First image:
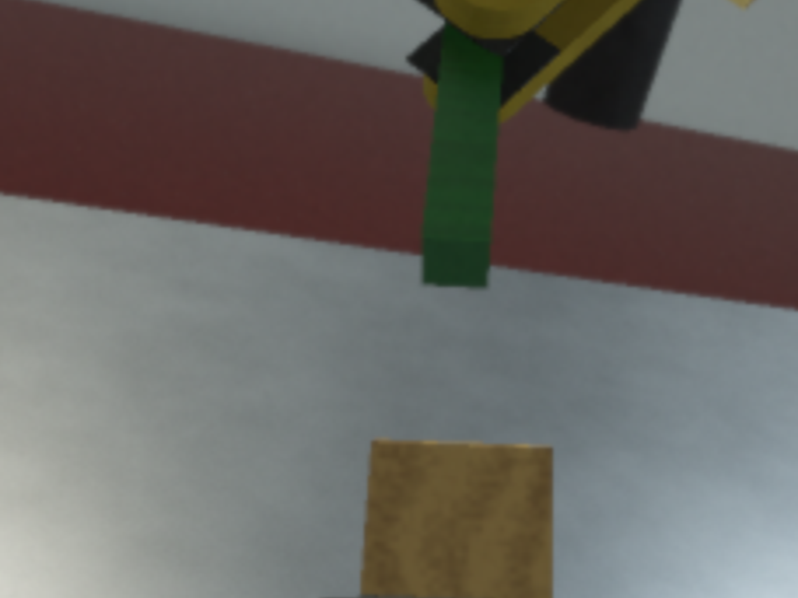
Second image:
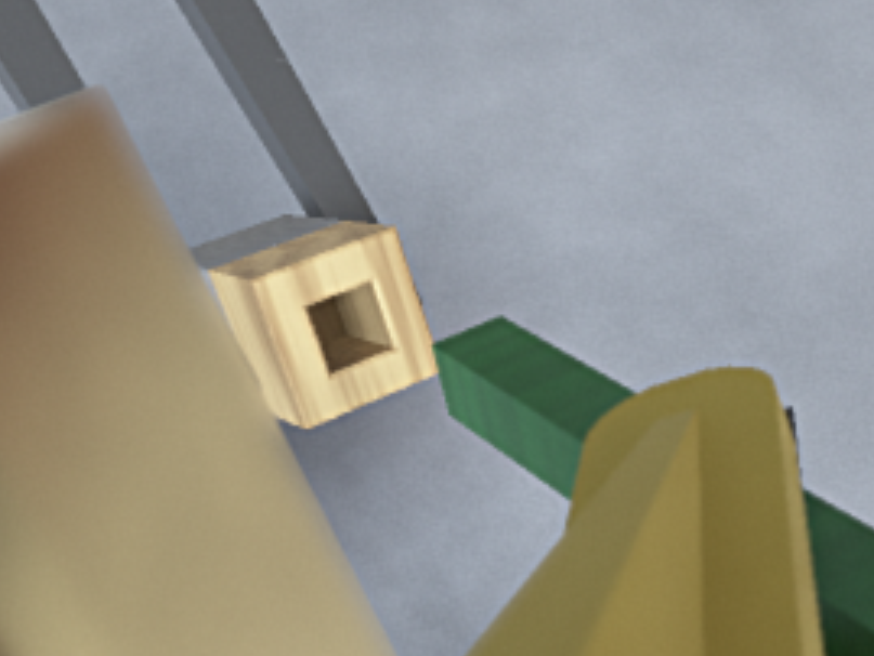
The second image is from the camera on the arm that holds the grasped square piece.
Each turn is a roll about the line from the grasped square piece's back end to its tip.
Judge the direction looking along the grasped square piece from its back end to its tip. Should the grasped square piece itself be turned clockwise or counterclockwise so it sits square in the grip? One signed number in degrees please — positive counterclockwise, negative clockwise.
6.0
